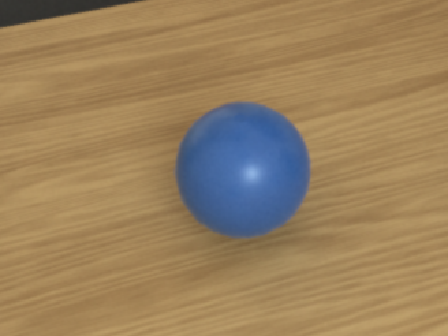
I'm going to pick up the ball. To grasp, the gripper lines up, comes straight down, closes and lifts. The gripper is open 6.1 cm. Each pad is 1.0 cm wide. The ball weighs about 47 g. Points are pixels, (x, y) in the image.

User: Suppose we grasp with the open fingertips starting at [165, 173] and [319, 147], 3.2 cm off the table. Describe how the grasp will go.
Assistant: It's held firmly, and lifts cleanly.
